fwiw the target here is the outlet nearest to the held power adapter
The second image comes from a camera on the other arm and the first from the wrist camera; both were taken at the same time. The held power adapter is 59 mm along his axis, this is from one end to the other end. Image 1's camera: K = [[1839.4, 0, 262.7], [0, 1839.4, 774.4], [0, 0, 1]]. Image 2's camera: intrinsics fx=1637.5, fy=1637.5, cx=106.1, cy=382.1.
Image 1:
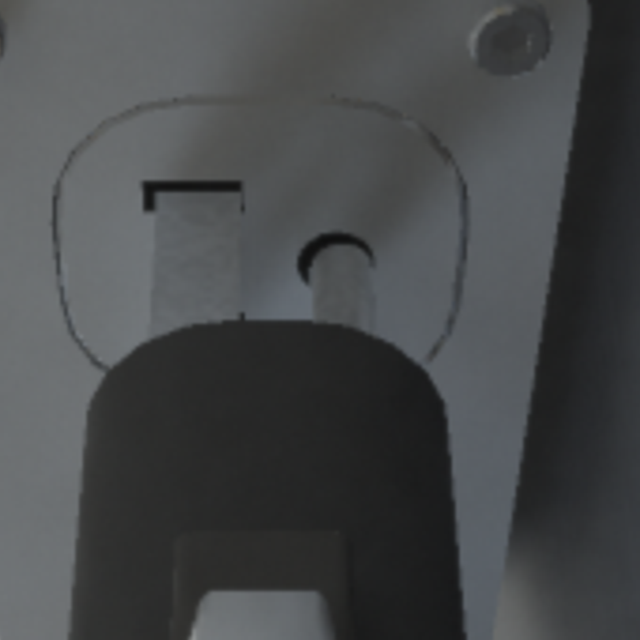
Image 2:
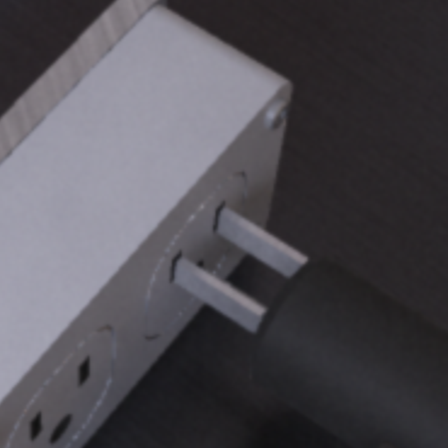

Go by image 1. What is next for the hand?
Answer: It's lined up and straight, so guide it straight in.

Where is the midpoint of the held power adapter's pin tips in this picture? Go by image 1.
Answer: (266, 264)

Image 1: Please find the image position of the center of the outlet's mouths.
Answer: (260, 263)

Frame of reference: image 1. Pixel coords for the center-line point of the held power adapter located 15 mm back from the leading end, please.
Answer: (266, 397)

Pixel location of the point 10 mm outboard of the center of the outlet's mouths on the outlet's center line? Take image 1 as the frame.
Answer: (260, 349)

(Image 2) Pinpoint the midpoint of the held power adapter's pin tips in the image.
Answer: (196, 259)

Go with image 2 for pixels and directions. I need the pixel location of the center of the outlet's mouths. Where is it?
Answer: (195, 257)

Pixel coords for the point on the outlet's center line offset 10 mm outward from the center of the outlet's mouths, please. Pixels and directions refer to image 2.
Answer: (242, 287)

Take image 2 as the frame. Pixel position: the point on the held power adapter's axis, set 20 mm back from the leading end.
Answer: (291, 319)

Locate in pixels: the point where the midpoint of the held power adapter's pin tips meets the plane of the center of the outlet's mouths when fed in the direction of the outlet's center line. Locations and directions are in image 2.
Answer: (195, 258)

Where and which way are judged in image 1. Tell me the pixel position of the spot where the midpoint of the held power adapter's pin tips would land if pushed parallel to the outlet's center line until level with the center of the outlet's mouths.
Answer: (266, 263)
